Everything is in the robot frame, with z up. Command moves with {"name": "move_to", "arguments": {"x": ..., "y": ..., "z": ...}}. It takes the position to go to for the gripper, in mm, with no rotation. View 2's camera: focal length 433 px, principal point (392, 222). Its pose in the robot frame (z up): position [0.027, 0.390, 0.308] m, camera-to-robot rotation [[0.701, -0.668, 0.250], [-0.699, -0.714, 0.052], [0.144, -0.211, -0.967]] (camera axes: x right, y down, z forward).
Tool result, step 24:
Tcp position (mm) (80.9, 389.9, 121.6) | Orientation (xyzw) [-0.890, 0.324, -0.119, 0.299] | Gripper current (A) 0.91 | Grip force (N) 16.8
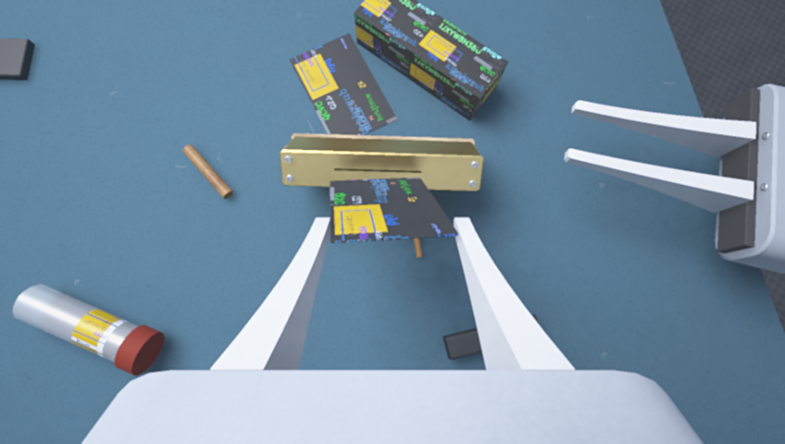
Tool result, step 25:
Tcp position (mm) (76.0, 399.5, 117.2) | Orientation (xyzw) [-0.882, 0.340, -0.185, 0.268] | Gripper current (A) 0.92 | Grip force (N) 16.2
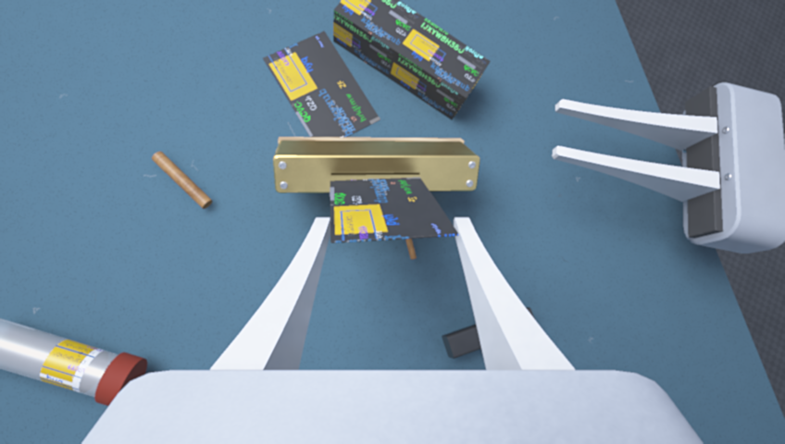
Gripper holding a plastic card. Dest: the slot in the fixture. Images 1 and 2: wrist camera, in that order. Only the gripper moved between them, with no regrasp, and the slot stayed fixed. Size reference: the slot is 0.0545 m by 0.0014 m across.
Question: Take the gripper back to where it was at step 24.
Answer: {"name": "move_to", "arguments": {"x": 80.9, "y": 389.9, "z": 121.6}}
